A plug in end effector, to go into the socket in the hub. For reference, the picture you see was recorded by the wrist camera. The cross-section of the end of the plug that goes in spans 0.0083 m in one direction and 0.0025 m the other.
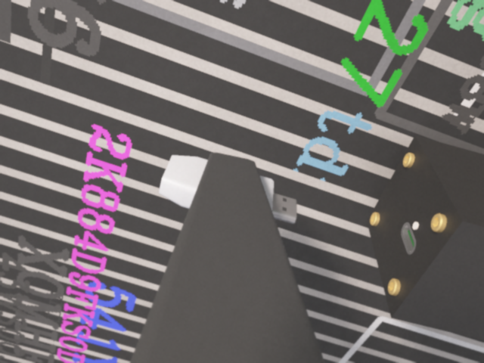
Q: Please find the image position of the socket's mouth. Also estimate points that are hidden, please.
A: (408, 238)

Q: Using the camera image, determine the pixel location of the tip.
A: (295, 211)

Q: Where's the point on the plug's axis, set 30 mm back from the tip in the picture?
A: (180, 178)

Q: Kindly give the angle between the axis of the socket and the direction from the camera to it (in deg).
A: 63.2 degrees

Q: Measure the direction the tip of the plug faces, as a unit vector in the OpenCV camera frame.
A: [0.96, 0.28, 0.09]

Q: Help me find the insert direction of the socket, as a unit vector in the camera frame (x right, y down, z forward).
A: [0.97, 0.25, 0.07]

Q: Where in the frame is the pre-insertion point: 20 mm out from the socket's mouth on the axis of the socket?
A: (335, 219)

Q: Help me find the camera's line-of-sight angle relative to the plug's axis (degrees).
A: 76.6 degrees

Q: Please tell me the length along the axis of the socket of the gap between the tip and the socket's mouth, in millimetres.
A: 30.7 mm

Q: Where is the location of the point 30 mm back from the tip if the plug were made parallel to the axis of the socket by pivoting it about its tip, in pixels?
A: (179, 181)

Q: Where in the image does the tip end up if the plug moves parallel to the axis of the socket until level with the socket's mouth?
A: (409, 241)

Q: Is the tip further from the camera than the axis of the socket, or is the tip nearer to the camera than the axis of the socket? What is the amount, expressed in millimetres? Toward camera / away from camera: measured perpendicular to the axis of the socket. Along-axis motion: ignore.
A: nearer, 1.1 mm

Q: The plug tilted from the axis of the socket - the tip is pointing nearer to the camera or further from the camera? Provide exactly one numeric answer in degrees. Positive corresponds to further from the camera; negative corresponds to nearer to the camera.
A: 1.4

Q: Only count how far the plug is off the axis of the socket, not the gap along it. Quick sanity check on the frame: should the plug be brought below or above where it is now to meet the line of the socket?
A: Above
